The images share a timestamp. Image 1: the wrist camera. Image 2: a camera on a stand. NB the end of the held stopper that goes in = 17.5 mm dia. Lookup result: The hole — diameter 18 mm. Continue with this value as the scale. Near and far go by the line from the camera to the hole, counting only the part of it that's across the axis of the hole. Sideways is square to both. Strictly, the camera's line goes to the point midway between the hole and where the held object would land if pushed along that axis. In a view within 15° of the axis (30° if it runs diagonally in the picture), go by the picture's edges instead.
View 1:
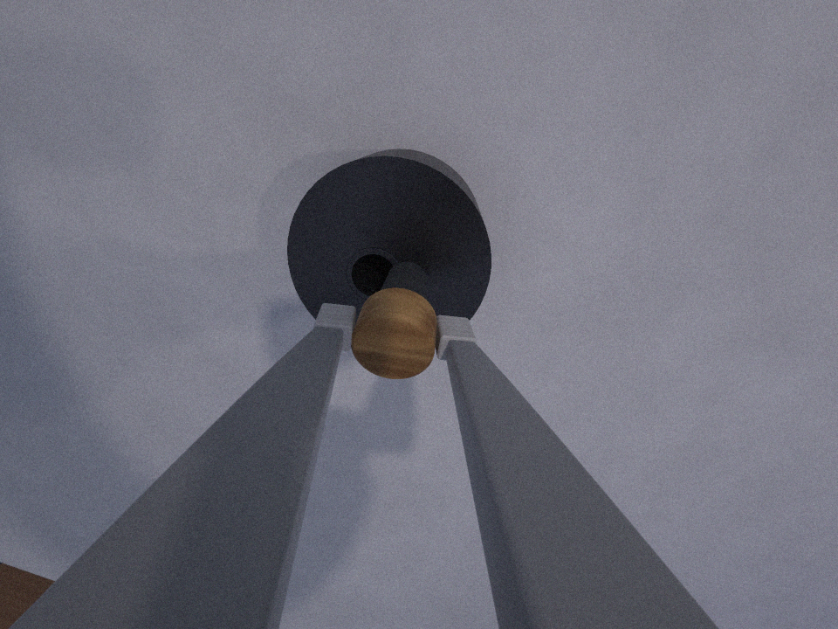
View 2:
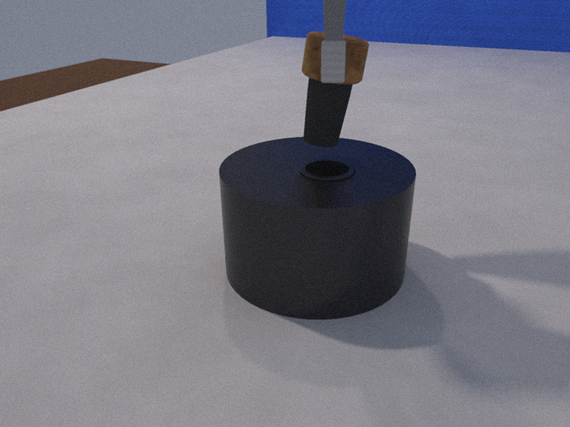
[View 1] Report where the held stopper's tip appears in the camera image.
x=407, y=279
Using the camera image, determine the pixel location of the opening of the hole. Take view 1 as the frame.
x=373, y=276
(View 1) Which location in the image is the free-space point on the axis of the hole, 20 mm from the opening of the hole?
x=363, y=295
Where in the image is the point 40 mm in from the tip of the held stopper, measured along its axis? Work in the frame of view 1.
x=393, y=345
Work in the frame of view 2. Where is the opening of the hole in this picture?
x=327, y=168
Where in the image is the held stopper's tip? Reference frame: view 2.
x=320, y=141
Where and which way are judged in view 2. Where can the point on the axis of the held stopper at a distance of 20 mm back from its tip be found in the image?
x=328, y=94
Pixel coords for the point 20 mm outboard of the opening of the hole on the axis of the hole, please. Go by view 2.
x=328, y=119
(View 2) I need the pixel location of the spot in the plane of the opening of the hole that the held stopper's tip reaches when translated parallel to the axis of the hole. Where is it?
x=320, y=156
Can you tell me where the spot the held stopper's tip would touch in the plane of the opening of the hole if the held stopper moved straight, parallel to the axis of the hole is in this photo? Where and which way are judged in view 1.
x=409, y=273
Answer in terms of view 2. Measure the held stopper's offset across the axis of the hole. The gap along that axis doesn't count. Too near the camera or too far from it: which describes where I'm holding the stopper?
Too far from it.
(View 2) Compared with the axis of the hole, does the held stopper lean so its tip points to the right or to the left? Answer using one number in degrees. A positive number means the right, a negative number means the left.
-8.0
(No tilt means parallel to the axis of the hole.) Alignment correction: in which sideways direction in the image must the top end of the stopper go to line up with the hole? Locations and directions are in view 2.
Left
